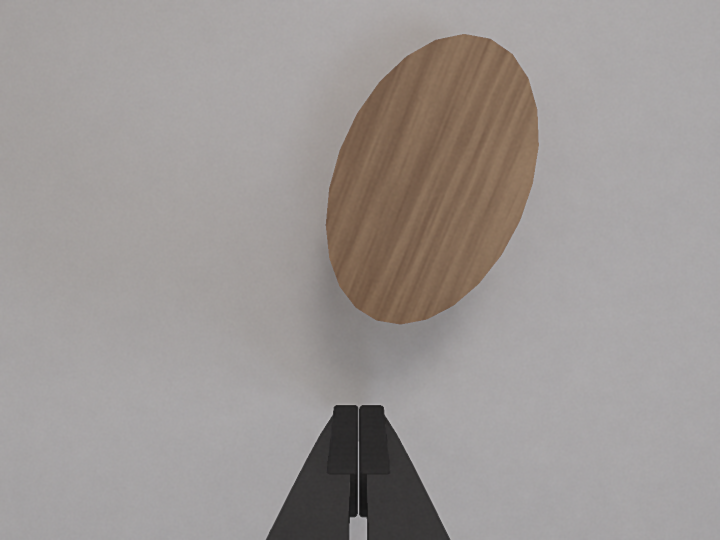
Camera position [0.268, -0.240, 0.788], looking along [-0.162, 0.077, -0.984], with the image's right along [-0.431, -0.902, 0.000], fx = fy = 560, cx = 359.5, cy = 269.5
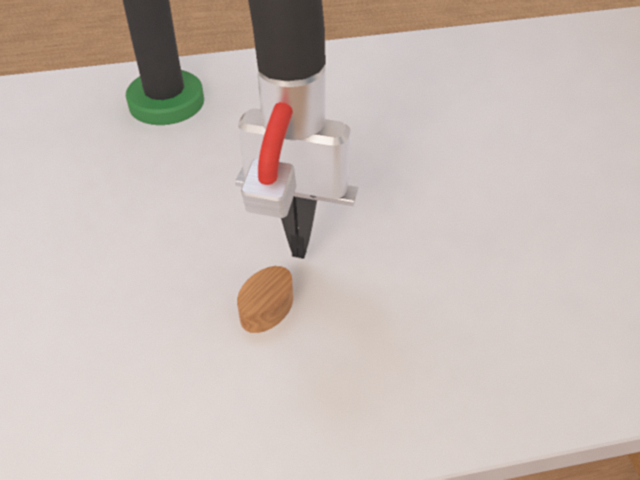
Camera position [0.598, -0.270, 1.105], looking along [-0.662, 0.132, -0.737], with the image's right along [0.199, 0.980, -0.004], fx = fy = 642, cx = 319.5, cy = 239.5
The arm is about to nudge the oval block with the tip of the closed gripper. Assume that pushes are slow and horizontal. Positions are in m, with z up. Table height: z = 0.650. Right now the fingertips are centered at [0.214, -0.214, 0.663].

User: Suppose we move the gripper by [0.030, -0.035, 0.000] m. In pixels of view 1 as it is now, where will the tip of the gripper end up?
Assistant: [442, 246]

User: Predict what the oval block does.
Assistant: It slides, and turns counterclockwise by about 10° (seen from above).

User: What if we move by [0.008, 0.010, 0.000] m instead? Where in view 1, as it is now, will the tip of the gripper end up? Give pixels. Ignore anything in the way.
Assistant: [307, 413]

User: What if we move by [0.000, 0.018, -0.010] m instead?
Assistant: [296, 433]

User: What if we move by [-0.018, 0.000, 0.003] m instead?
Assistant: [390, 493]

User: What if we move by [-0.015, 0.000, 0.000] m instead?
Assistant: [385, 476]
